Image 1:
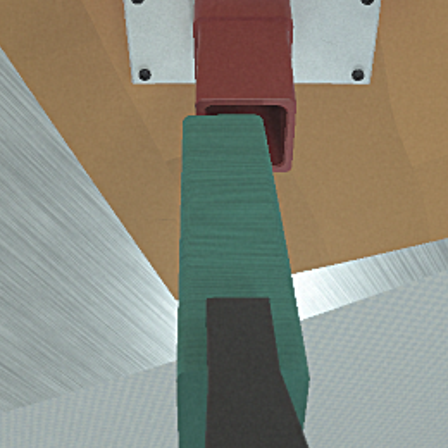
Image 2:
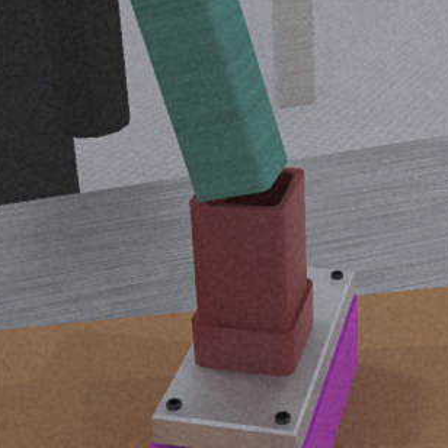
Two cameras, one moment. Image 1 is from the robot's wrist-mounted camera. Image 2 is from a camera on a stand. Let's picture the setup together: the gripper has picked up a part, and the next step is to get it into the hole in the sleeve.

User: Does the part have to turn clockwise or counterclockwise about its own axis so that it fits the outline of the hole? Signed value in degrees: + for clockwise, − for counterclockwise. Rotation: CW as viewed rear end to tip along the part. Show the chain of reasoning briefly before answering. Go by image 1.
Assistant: Across its tip, its midline runs from (183, 151) to (262, 150)
Matched to the hole, that would run from (183, 152) to (262, 150)
So it's rolled about 1° clockwise
Final answer: -1
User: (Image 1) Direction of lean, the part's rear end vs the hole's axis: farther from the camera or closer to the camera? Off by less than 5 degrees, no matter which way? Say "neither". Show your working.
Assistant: If it were straight, the part would be seen about 42° from end-on
It's seen about 27° from end-on
Its rear end leans 42 - 27 = 15° closer to the camera, so its tip points farther from the camera
Final answer: closer
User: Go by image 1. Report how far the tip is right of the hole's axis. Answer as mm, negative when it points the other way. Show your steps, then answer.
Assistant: Tip at (222, 151), hole at (245, 137)
Gap along the axis ≈ 5.4 mm
Pushed straight in, it lands at (222, 139)
Its miss has a component of 22.7 px left
Scale that way ≈ 3.2 px/mm
Offset = 22.7 / 3.2 = 7.1 mm
Final answer: -7.1
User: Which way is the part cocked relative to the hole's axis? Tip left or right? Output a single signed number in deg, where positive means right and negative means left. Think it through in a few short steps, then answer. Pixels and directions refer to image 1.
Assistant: Tip at (222, 151)
50 mm back along its center line: (229, 240)
If it were straight, that would be at (221, 278)
The difference has a component of 8.4 px right
At about 3.89 px/mm, that's 8.4 / 3.89 = 2.2 mm
Its rear end leans asin(2.2 / 50) = 3° that way, so its tip points left
Final answer: -3
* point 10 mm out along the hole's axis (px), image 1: (245, 159)
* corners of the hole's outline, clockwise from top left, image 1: (204, 106), (287, 106), (283, 166), (206, 166)
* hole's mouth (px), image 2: (248, 185)
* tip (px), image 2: (243, 180)
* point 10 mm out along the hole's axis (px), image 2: (247, 157)
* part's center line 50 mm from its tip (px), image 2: (195, 29)
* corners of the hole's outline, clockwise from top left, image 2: (222, 165), (295, 171), (276, 206), (198, 199)
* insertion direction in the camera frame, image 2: [0.00, 0.92, 0.38]
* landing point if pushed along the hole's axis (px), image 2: (244, 195)
